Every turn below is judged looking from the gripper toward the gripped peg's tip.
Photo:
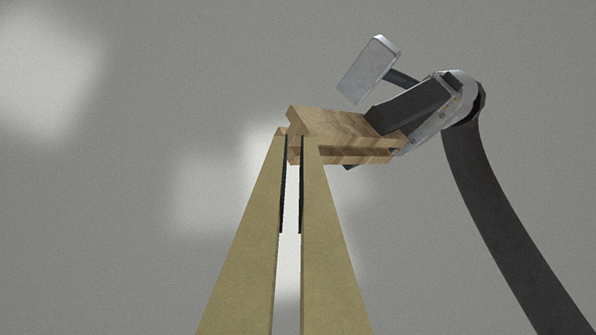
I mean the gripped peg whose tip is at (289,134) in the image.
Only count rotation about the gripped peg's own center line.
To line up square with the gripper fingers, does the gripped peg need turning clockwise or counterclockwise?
counterclockwise

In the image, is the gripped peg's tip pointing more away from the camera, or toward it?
toward
